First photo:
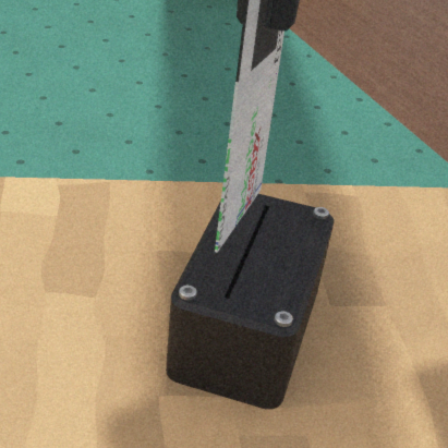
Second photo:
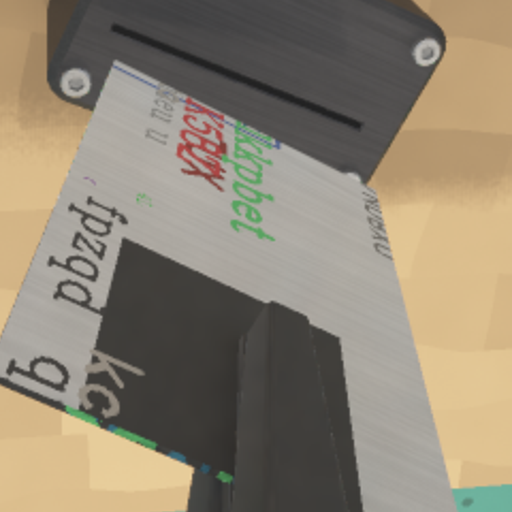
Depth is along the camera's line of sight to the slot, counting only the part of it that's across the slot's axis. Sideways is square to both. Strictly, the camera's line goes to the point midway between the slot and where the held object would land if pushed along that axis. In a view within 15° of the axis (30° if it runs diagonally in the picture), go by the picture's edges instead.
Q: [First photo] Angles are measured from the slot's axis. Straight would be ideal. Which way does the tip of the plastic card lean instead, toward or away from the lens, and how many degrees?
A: Toward the lens, 12°
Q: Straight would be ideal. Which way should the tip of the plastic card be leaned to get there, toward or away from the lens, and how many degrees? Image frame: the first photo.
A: Away from the lens, 12°
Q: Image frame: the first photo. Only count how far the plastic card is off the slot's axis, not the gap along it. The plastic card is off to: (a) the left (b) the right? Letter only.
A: a
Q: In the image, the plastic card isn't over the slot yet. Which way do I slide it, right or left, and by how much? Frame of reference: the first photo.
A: Right, 4.5 mm
